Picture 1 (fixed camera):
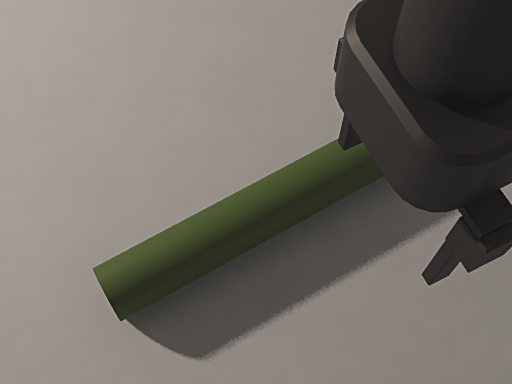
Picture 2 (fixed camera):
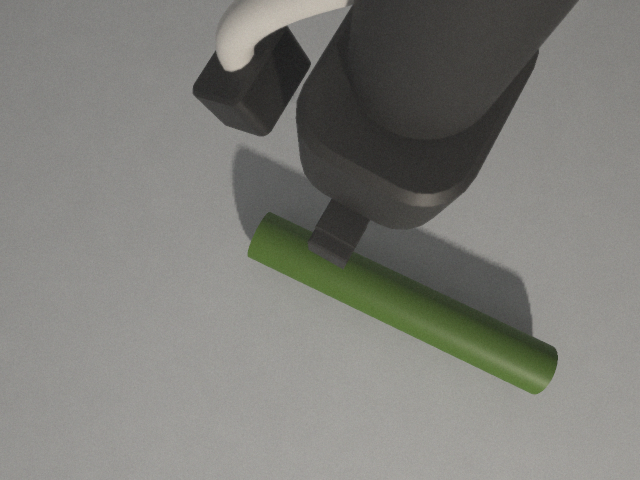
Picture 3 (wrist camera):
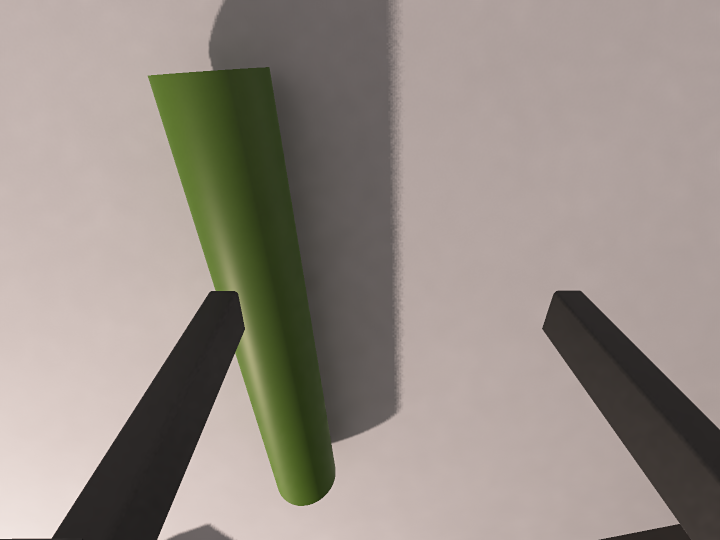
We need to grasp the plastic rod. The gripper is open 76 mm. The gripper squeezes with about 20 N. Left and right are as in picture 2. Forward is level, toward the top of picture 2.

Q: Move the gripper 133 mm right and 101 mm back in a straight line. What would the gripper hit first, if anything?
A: Nothing
